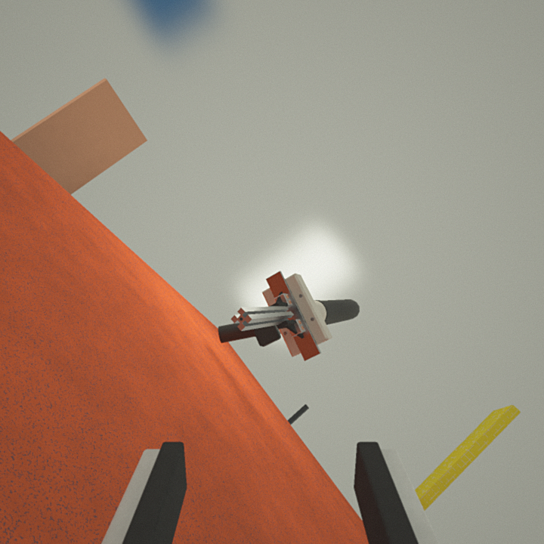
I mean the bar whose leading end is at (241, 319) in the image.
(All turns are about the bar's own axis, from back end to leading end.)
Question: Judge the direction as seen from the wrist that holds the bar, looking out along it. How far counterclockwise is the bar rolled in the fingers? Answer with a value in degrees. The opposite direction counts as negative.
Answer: -19
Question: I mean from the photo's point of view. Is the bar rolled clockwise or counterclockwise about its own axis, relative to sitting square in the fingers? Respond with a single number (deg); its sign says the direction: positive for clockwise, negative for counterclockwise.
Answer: -19
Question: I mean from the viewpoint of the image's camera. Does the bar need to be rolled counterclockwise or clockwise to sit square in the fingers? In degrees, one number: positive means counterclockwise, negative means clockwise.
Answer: -19
